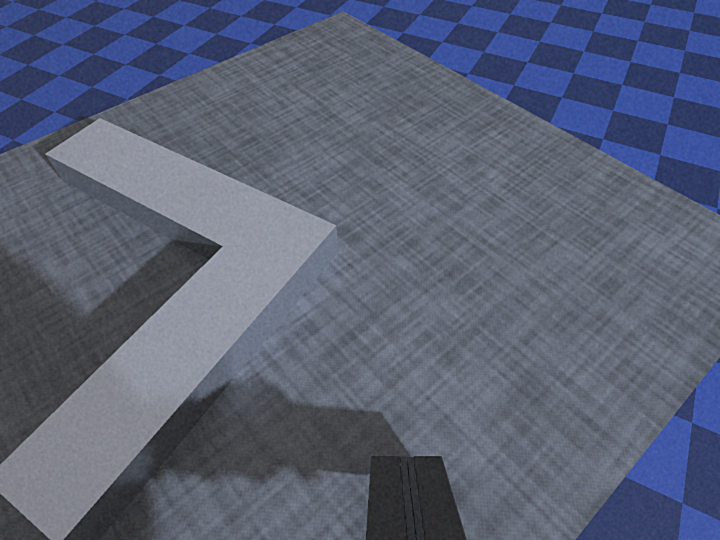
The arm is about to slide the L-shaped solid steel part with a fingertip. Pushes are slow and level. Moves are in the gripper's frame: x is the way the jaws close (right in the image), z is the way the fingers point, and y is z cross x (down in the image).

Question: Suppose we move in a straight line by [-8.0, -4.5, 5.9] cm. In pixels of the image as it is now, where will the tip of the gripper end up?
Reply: [180, 262]

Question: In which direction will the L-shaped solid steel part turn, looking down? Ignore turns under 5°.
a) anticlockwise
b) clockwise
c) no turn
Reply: c

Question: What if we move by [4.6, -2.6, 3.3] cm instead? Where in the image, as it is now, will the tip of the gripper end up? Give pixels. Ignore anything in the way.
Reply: [541, 337]

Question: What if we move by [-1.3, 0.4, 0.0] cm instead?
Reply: [359, 485]
